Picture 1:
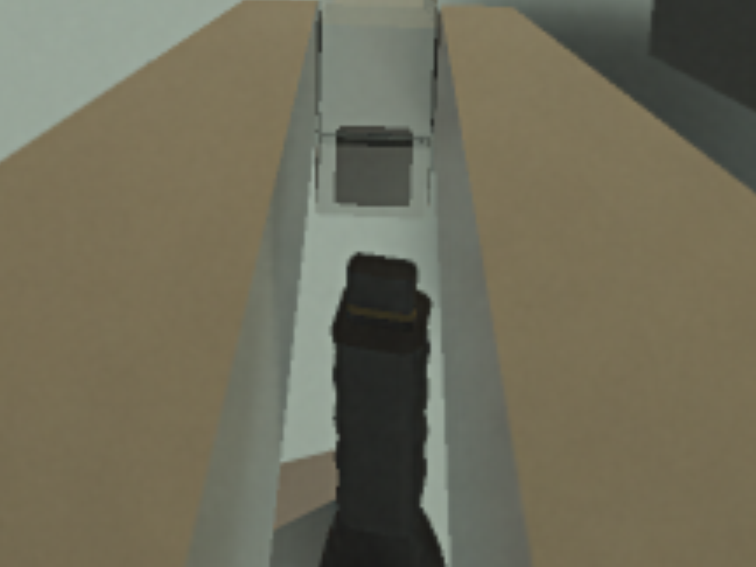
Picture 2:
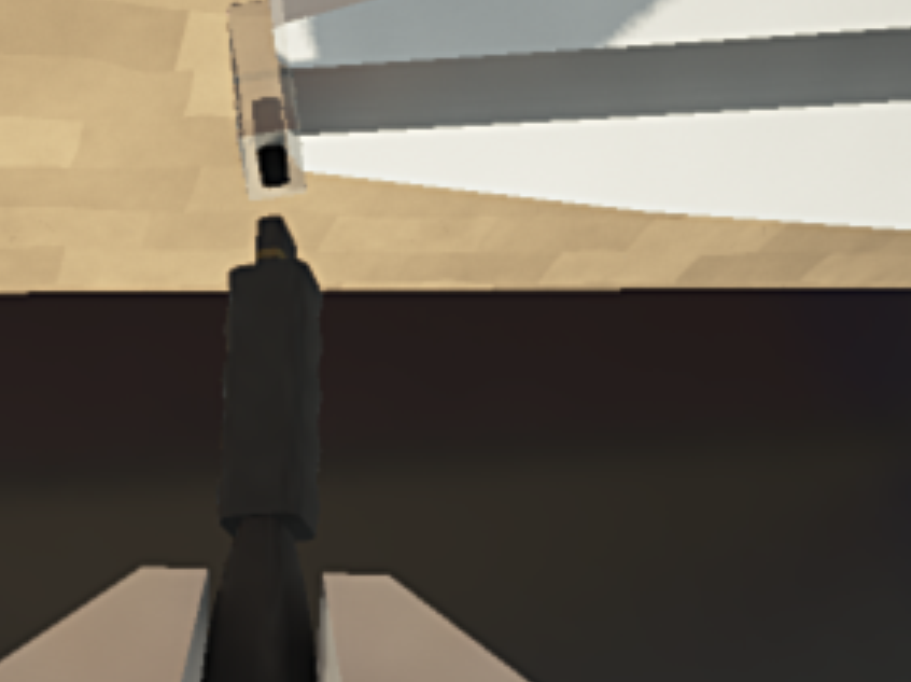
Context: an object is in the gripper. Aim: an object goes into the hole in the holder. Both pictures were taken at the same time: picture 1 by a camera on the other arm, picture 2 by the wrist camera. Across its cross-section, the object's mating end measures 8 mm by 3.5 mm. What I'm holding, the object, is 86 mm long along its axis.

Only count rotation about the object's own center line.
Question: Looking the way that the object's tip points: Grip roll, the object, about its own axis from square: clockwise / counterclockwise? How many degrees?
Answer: Counterclockwise, 18°
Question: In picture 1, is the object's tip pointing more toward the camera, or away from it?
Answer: Toward
